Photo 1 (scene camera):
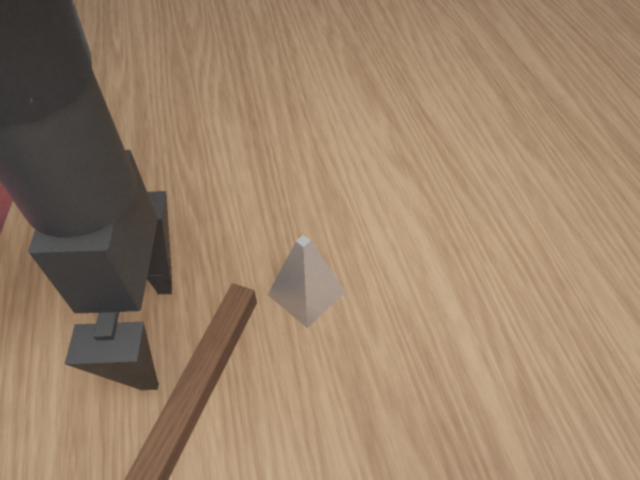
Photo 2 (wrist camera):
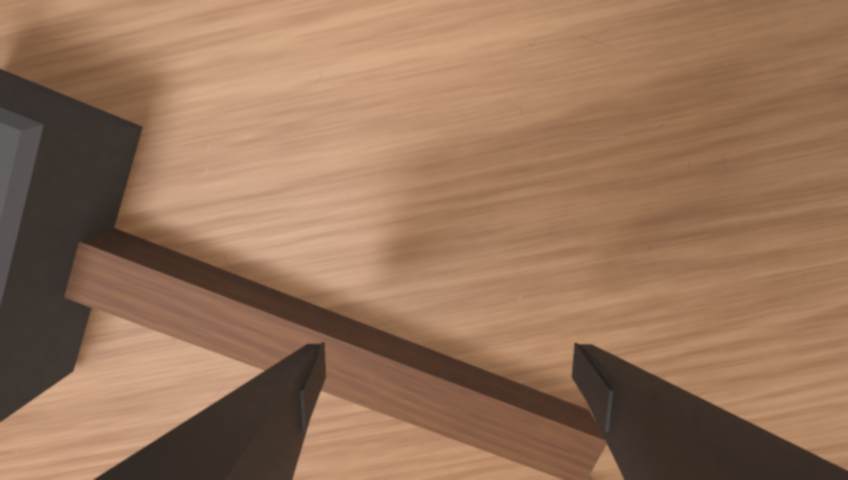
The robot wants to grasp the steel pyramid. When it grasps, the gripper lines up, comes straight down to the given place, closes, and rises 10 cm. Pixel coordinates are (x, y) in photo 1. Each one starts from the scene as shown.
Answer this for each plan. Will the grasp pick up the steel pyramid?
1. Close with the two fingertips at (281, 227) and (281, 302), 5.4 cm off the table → No.
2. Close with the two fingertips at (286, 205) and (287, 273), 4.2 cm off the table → No.
